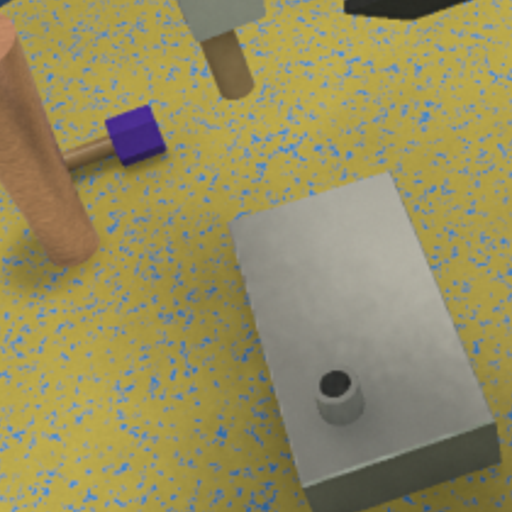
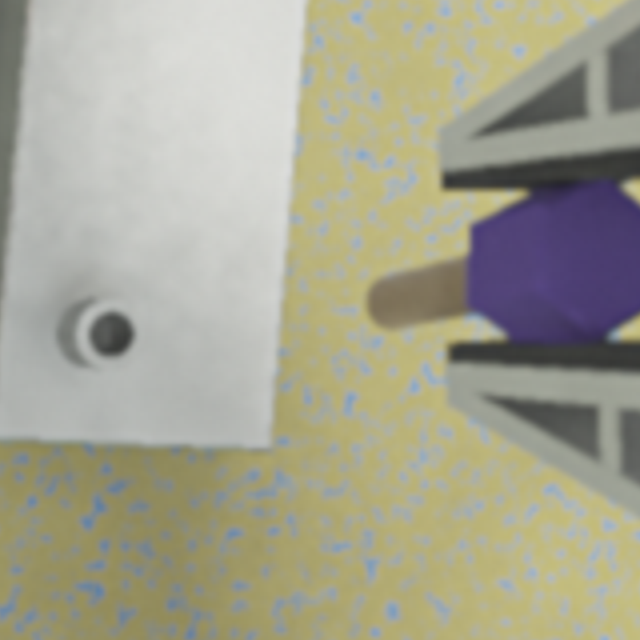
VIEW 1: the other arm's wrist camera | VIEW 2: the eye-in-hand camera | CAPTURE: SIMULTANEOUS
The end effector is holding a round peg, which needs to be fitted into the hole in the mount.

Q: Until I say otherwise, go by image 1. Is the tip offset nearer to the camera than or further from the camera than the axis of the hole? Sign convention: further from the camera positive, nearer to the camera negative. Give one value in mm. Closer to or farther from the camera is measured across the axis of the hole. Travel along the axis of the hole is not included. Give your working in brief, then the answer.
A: Image 1: tip at x=238, y=90, hole at x=335, y=383
Image 2: tip at x=389, y=303, hole at x=111, y=334
Let g be the gap along the axis, d the offset away from image 1's camera, and s the offset to the right in image 1
s ≈ -0.2 mm
In image 1 it looks 40.1 mm out along the axis: 0.57 g + 0.82 d = 40.1
In image 2 it looks -3.5 mm across the axis (down is positive): -1.0 d + 0.03 s = -3.5
Solving: g = 65.3 mm, d = 3.5 mm
=> 3.5
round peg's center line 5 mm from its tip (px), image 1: x=226, y=60
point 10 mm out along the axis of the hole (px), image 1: x=324, y=350
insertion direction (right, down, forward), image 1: [0.11, 0.63, 0.77]
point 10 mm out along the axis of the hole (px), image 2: x=144, y=335
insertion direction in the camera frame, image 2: [-0.56, 0.03, 0.83]
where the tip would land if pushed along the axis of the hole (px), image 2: x=113, y=303
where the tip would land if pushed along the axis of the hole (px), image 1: x=328, y=368
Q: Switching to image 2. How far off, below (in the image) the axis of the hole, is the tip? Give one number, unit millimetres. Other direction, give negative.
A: -3.5
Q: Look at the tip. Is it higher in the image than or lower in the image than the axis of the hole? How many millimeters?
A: higher, 3.5 mm
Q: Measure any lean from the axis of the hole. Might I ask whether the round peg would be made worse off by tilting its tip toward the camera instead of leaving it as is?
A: No
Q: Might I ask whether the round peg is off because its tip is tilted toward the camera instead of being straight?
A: No
